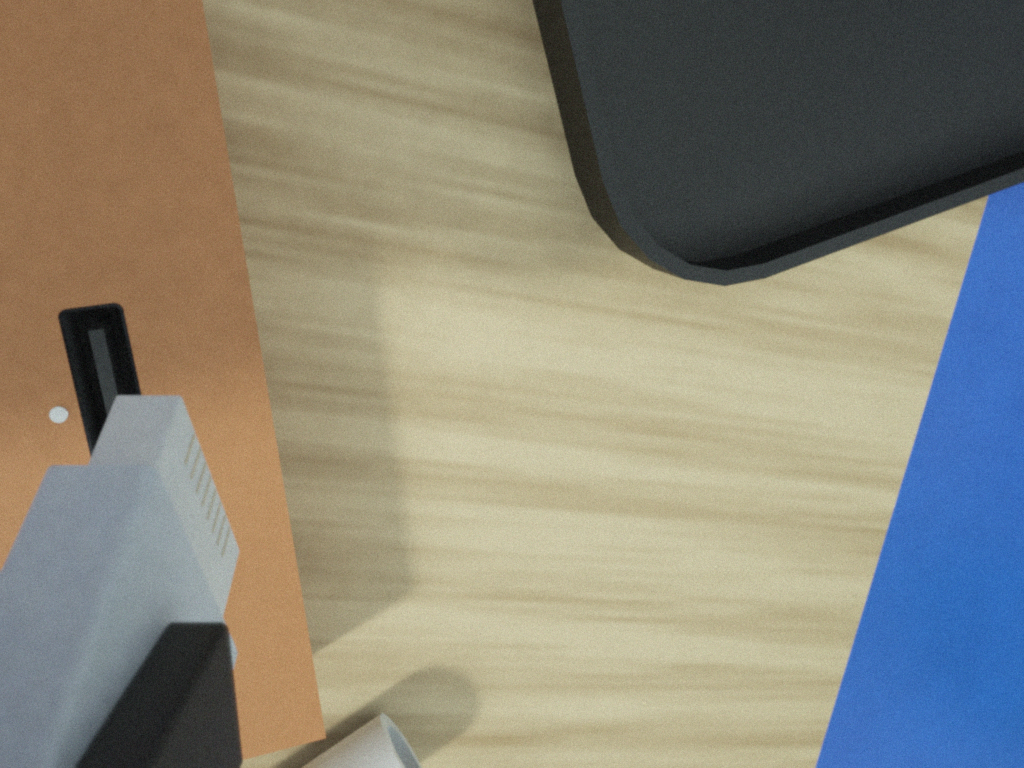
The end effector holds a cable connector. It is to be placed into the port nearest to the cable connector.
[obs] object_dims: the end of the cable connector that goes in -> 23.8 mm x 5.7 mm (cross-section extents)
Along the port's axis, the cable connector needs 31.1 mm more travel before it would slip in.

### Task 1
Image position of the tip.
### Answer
x=184, y=479
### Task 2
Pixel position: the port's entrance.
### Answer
x=111, y=405
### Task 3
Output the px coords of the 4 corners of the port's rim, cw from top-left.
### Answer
x=60, y=313, x=118, y=305, x=158, y=491, x=104, y=501
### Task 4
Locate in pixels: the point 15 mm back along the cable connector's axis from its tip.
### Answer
x=139, y=618
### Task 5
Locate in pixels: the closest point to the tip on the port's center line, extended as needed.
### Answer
x=79, y=500
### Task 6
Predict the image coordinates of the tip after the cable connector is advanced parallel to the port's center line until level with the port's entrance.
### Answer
x=189, y=391
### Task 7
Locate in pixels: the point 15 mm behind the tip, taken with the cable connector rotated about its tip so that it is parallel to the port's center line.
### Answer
x=179, y=545
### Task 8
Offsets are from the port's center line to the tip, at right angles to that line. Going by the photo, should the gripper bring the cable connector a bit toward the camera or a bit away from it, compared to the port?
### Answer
A bit away from the camera, 3.5 mm.
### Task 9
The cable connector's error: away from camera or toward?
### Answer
Toward the camera.
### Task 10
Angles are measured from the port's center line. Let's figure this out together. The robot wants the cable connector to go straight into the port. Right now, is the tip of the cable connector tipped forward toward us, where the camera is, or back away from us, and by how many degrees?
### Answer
Forward toward us, 34 degrees.
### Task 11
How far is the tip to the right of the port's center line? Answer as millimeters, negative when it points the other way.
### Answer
8.7
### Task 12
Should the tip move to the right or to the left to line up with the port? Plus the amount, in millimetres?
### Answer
8.7 mm left
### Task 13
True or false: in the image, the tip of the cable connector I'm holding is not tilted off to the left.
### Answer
True
